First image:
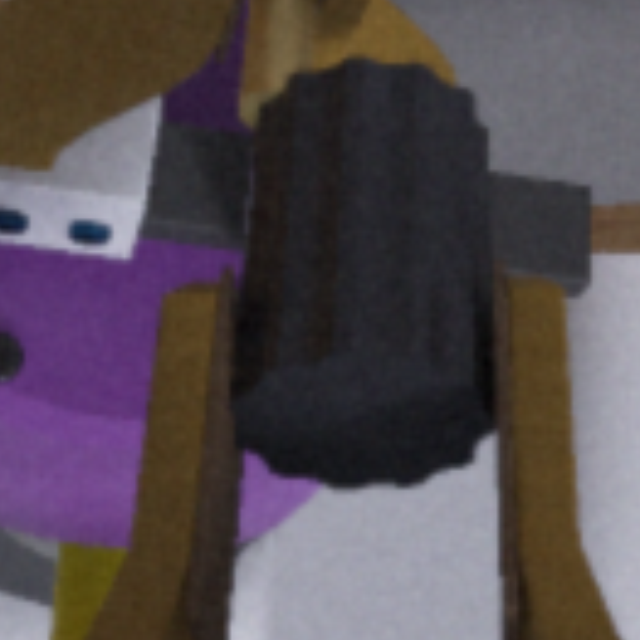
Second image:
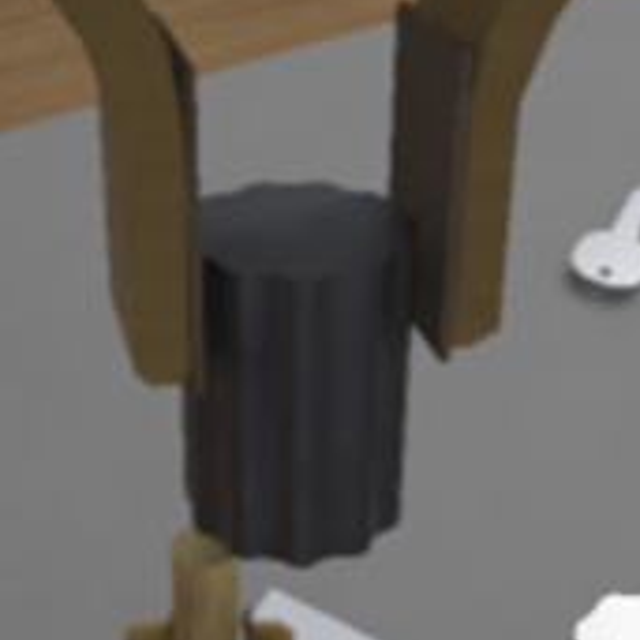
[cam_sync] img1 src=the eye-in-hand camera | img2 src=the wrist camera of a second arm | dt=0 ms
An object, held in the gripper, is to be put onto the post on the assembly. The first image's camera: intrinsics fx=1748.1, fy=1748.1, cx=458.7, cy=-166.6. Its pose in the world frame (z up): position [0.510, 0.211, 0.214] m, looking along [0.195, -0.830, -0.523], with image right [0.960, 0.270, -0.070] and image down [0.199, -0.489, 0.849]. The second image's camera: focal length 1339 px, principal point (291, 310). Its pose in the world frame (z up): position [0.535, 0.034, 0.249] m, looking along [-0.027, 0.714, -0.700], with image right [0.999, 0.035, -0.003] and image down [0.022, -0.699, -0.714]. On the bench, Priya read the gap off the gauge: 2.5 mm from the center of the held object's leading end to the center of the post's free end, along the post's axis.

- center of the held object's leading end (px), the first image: (371, 132)
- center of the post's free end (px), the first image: (273, 111)
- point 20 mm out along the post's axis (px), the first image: (252, 361)
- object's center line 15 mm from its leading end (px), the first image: (365, 318)
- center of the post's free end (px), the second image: (204, 545)
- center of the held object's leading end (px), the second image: (294, 499)
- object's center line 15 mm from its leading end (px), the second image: (296, 323)
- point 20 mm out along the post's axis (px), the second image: (197, 307)
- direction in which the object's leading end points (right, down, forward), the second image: [-0.01, 0.89, 0.46]
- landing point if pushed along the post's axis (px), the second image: (294, 526)
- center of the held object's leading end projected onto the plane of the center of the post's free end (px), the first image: (372, 104)
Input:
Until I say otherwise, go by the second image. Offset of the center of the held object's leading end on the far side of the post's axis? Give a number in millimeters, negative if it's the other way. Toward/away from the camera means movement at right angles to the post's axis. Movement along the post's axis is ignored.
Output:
+2.2
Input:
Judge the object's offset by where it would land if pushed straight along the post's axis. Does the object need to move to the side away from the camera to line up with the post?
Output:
No
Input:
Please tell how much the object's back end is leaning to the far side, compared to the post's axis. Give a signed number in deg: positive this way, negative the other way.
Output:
0
